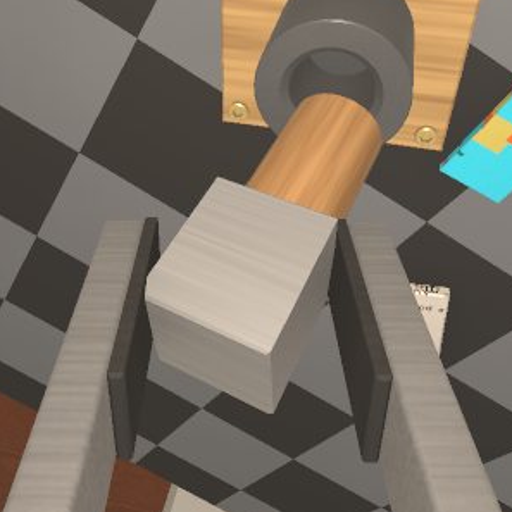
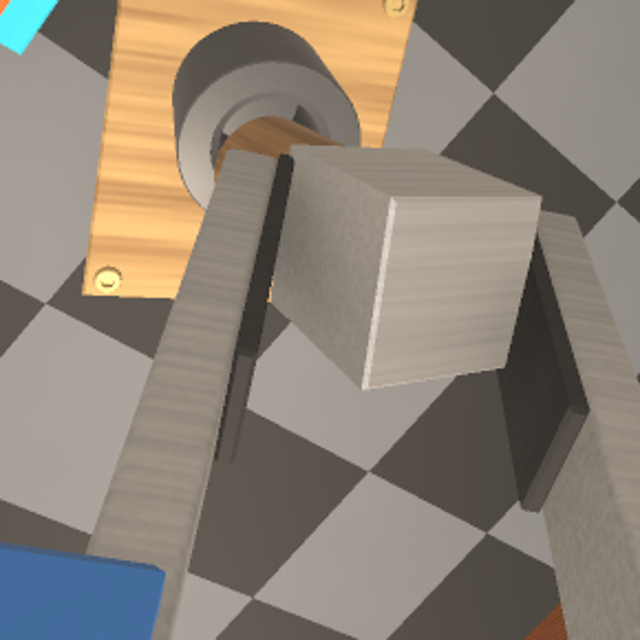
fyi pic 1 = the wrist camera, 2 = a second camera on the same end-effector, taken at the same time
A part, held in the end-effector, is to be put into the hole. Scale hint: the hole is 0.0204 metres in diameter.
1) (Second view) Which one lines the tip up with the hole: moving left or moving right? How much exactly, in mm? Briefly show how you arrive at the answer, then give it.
Tip at [263, 167], hole at [271, 149]
Gap along the axis ≈ 11.5 mm
Pushed straight in, it lands at [255, 143]
Its miss has a component of 13.7 px left
Scale that way ≈ 5.13 px/mm
Offset = 13.7 / 5.13 = 2.7 mm
Answer: right, 2.7 mm
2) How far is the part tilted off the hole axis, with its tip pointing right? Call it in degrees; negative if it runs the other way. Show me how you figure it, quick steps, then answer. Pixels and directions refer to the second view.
Tip at [263, 167]
50 mm back along its center line: [415, 263]
If it were straight, that would be at [315, 330]
The difference has a component of 116.9 px right
At about 7.92 px/mm, that's 116.9 / 7.92 = 14.8 mm
Its back end leans asin(14.8 / 50) = 17° that way, so its tip points left
Answer: -17
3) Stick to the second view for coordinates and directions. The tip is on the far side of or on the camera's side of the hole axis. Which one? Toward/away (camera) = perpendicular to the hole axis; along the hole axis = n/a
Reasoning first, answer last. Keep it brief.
The second view: tip at [263, 167], hole at [271, 149]
The first view: tip at [339, 126], hole at [330, 94]
Let g be the gap along the axis, d the offset away from the second view's camera, and s the offset to the right in the second view
s ≈ -2.7 mm
In the second view it looks 2.6 mm out along the axis: 0.41 g + 0.91 d + 0.02 s = 2.6
In the first view it looks 6.1 mm out along the axis: 0.5 g - 0.72 d + 0.48 s = 6.1
Solving: g = 11.5 mm, d = -2.3 mm
Answer: camera's side
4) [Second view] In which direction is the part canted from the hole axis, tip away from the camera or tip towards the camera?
away
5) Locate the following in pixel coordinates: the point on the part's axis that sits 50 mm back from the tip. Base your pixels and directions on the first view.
[232, 311]
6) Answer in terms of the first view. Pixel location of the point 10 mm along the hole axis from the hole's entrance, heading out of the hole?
[325, 117]
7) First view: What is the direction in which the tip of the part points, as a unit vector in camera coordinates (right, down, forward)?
[0.47, -0.67, 0.58]
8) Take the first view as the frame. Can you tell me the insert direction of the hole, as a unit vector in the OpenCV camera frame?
[0.24, -0.59, 0.77]
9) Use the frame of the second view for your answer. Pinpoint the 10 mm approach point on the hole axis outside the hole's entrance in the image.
[279, 169]
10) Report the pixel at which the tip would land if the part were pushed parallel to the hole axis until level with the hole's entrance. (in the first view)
[344, 99]
